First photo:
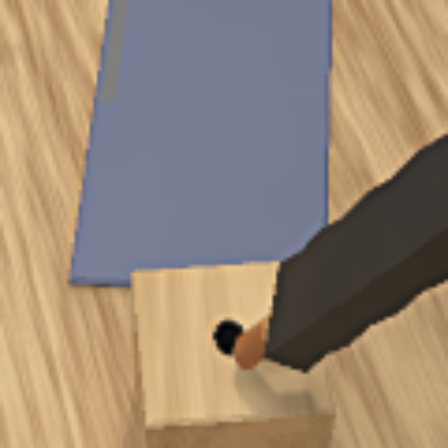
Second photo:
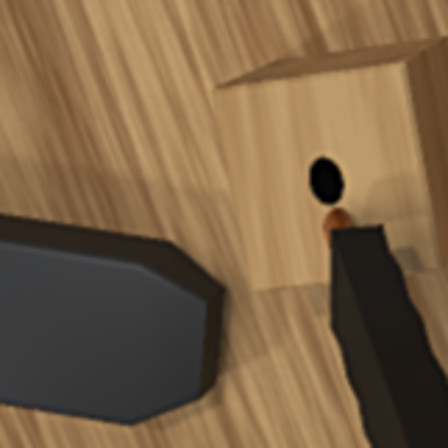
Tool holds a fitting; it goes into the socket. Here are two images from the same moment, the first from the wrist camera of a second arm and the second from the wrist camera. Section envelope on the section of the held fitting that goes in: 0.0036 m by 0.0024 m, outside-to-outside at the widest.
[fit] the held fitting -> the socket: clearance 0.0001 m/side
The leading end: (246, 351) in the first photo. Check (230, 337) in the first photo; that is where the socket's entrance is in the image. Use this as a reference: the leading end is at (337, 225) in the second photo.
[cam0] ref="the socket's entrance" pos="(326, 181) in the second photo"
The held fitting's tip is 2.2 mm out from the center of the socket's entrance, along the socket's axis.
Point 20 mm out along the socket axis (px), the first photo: (239, 181)
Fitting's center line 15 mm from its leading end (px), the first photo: (330, 290)
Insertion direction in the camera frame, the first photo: [0.03, 0.54, 0.84]
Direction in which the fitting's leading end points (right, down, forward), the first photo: [-0.37, 0.25, 0.90]
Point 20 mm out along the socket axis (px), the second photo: (244, 244)
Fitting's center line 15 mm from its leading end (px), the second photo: (372, 319)
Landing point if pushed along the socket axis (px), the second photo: (344, 219)
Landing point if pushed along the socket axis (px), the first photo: (244, 367)

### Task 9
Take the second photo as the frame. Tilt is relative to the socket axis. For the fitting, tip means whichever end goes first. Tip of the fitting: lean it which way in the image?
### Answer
Right

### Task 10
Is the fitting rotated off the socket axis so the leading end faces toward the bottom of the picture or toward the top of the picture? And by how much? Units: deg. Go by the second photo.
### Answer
14° up

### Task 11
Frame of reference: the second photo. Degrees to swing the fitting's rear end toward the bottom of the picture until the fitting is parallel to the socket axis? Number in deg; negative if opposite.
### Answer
-14

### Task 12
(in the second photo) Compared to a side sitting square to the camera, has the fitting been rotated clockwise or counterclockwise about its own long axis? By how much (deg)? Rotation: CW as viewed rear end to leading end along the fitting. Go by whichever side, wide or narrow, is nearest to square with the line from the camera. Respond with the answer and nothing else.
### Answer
17° clockwise

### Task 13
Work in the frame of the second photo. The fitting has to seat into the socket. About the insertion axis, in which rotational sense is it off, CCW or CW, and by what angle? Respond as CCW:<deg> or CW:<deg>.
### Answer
CW:12

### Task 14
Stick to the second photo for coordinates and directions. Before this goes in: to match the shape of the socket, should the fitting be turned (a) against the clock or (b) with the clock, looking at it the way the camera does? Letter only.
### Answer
a

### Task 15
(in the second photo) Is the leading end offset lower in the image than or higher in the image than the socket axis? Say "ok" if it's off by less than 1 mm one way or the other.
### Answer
Lower

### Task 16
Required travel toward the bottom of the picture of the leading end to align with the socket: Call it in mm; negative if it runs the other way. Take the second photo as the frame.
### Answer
-3
